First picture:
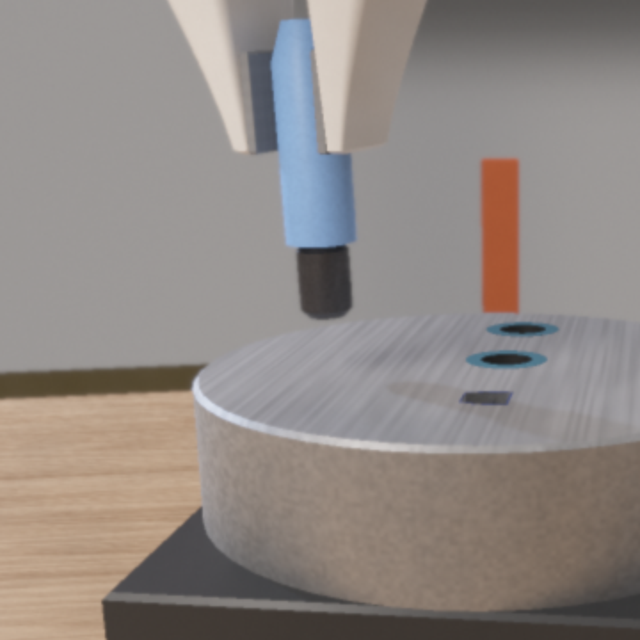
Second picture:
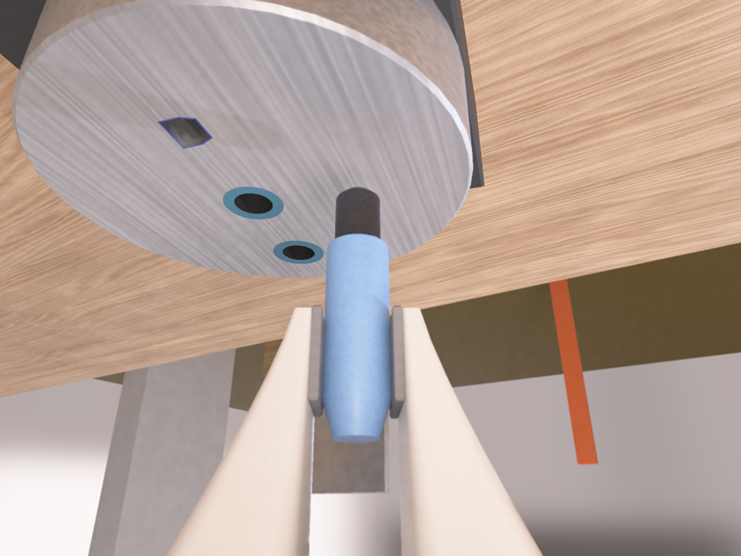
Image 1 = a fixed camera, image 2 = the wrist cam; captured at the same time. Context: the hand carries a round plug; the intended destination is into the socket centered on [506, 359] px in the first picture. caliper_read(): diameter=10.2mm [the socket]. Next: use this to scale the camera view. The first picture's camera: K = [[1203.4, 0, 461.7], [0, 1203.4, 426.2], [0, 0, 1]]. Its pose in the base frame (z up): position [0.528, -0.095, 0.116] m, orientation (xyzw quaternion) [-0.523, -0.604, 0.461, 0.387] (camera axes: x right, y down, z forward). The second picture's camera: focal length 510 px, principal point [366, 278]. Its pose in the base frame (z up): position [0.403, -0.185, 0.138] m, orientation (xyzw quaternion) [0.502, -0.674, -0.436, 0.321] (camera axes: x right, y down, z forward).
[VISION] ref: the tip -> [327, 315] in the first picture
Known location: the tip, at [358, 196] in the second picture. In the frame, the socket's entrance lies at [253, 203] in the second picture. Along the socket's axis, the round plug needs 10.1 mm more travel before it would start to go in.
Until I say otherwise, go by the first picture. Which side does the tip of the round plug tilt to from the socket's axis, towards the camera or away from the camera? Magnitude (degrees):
away, 1.9°

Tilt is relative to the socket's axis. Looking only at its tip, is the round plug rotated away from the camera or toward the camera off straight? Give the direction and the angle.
Away from the camera, 1.9°

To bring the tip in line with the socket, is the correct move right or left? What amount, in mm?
right, 34.0 mm

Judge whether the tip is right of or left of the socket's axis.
left

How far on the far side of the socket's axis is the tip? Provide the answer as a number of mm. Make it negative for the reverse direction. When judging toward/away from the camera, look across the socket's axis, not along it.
-3.6

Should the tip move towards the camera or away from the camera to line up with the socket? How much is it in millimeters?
away, 3.6 mm
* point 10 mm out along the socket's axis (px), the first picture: [506, 308]
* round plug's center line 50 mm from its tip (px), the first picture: [306, 36]
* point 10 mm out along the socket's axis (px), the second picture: [249, 236]
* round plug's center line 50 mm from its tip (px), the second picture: [356, 423]
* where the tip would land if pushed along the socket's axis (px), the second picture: [358, 159]
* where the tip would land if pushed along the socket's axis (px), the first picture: [329, 368]

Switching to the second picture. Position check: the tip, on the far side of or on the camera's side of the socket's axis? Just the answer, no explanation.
camera's side

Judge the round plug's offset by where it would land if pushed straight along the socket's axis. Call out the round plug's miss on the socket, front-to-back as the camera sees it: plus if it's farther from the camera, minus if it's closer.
-23.2 mm

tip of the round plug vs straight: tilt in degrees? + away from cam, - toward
+2.4°
